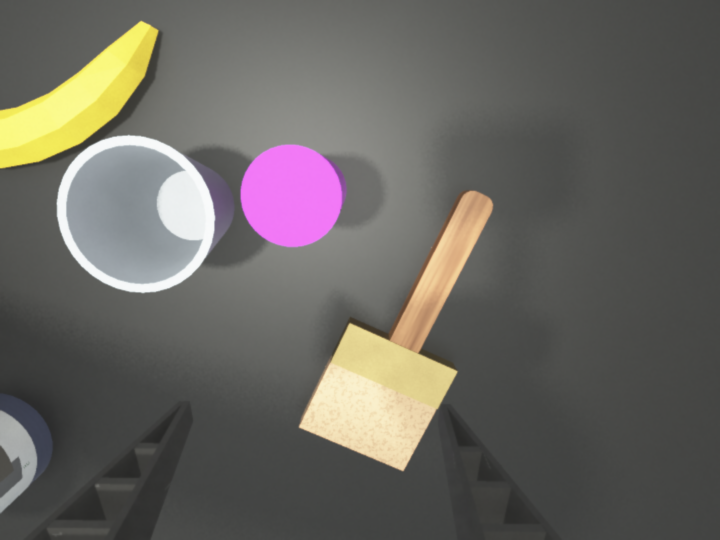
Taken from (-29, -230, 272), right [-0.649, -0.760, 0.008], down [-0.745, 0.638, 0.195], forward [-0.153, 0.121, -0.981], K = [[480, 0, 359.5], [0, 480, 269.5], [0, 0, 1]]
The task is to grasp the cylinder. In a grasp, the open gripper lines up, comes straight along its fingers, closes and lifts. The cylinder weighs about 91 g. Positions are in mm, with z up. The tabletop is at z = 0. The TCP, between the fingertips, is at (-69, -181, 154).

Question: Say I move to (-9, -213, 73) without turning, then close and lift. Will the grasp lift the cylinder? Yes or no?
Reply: Yes
